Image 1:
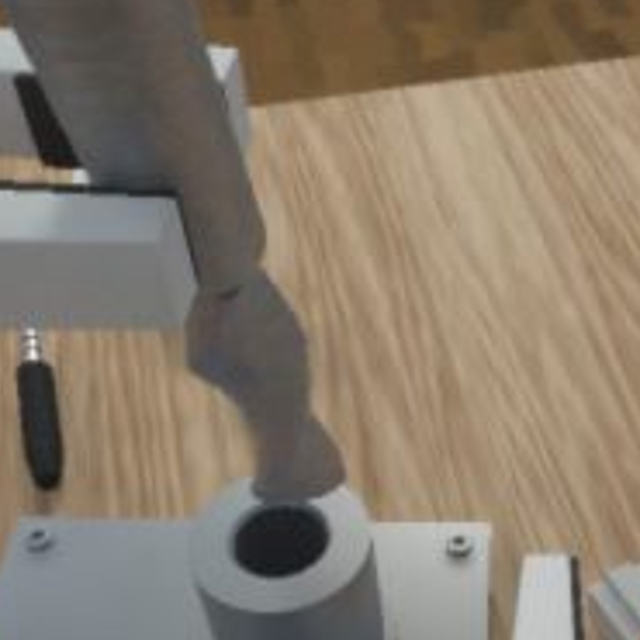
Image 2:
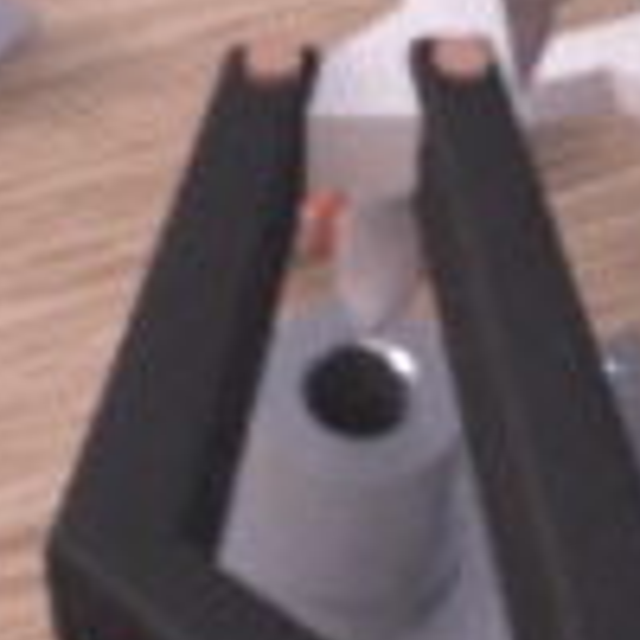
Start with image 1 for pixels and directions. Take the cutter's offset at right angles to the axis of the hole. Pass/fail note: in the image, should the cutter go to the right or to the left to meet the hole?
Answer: To the left

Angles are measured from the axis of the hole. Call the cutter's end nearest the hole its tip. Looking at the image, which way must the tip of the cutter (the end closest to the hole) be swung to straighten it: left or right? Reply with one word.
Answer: left

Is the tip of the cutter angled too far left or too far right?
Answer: Too far right

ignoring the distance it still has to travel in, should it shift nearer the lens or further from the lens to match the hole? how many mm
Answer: further from the lens, 2 mm

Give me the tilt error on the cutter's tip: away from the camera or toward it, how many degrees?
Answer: Away from the camera, 15°

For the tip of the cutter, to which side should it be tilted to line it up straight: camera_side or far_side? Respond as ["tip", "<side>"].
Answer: ["tip", "camera_side"]
